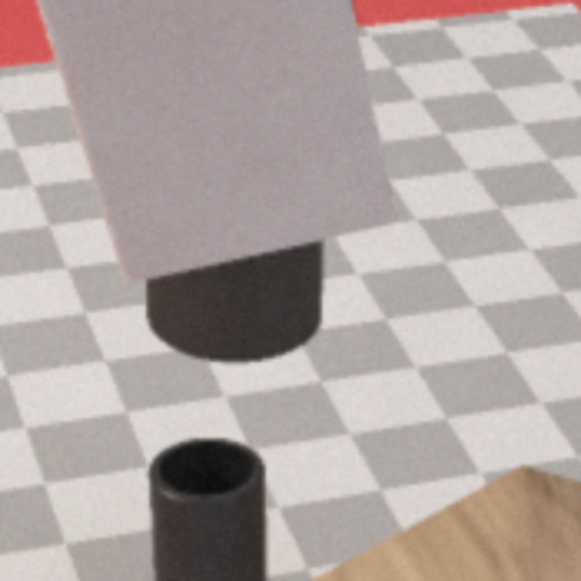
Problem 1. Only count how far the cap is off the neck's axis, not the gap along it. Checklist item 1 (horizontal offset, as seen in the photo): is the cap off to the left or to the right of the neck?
Right

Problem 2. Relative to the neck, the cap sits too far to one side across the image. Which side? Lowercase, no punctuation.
right
